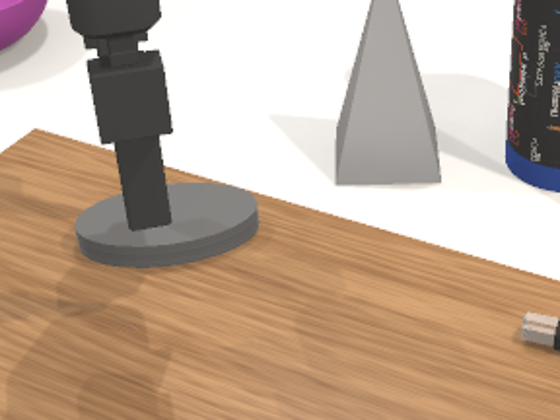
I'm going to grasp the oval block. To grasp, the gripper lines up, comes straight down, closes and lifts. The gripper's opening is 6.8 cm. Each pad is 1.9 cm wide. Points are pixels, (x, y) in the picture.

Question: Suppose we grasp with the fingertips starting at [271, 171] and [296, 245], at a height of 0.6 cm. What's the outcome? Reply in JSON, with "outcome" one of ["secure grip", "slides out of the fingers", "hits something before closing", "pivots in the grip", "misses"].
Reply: {"outcome": "misses"}
